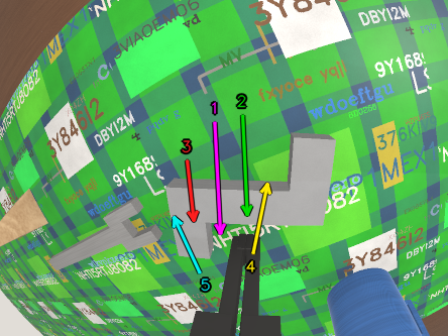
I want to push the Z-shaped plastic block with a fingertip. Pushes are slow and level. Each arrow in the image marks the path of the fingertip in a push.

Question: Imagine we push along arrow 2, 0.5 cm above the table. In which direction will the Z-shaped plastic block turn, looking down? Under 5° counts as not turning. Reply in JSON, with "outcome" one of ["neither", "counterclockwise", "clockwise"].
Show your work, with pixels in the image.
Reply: The push goes from (242, 115) to (247, 214).
In the image, it goes mostly down.
The center of mass is at (246, 202).
The push's line passes through the center of mass.
Pushing down, through the center of mass, slides it with almost no turn.
Answer: {"outcome": "neither"}
